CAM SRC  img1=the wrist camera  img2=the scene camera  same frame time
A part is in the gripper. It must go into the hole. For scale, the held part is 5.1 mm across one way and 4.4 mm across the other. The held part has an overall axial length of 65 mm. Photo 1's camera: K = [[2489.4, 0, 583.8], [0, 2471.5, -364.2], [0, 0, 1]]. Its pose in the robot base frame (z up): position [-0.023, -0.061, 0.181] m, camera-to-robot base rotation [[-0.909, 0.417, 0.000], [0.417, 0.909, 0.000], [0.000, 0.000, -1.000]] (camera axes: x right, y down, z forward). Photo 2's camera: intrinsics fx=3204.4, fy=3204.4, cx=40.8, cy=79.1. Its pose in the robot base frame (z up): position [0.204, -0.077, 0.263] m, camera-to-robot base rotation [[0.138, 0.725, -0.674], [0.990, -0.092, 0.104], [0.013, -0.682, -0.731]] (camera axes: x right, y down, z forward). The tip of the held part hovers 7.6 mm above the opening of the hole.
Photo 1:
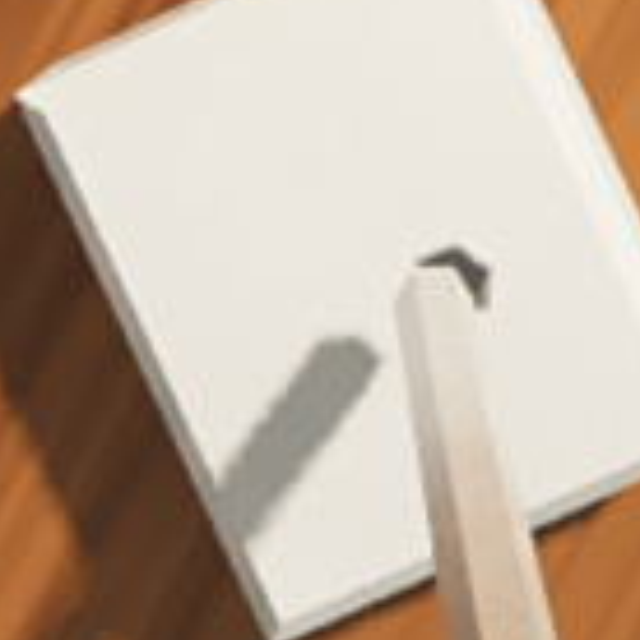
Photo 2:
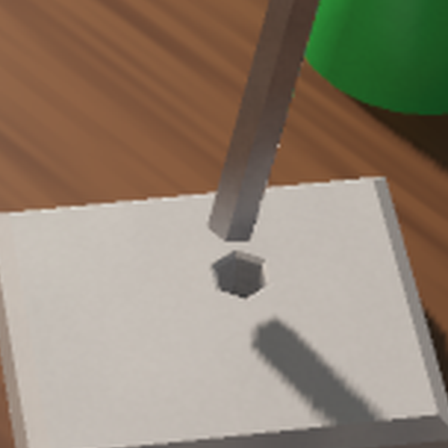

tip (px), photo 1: [432, 298]
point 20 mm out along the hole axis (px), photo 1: [430, 377]
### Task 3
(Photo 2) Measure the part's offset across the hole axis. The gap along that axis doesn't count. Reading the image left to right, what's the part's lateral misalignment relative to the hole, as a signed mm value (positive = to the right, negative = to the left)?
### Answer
-1.5 mm
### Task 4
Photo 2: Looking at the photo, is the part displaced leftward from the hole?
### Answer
Yes
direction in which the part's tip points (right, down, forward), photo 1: [-0.14, -0.11, 0.98]
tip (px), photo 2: [230, 227]
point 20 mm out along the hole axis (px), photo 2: [253, 142]
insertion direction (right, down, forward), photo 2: [-0.01, 0.68, 0.73]
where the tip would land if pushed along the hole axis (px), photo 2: [226, 276]
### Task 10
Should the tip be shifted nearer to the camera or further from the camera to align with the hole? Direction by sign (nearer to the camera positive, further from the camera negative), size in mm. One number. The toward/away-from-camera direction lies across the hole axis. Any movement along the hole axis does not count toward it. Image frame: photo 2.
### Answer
-0.4
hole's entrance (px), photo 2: [241, 274]
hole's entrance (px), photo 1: [448, 289]
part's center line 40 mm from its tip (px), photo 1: [494, 608]
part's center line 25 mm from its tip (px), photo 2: [284, 38]
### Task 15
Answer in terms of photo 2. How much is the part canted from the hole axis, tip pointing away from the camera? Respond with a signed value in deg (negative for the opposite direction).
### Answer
-6.5
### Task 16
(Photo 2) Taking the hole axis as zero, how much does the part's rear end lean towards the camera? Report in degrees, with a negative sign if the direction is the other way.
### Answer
-6.5
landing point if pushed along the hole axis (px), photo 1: [439, 268]
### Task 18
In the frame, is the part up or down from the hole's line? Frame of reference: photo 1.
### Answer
It's up from the line in the frame.
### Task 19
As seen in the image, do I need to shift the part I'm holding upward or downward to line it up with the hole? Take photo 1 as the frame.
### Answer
downward
